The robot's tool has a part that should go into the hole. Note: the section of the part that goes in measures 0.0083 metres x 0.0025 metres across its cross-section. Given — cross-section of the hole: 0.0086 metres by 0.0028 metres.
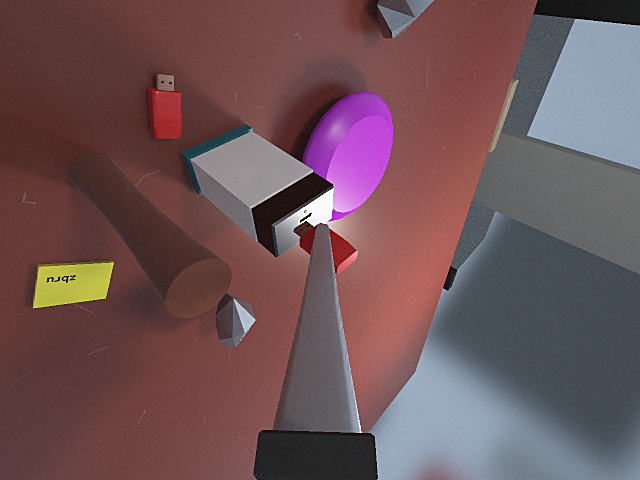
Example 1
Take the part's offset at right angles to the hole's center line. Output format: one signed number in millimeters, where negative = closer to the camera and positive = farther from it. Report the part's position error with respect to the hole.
-12
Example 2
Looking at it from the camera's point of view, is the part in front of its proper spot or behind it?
front
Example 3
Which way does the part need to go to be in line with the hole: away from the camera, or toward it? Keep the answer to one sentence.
It needs to go away from the camera.
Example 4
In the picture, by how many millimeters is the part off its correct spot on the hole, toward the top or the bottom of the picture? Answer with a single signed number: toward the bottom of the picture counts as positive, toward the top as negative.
+5 mm
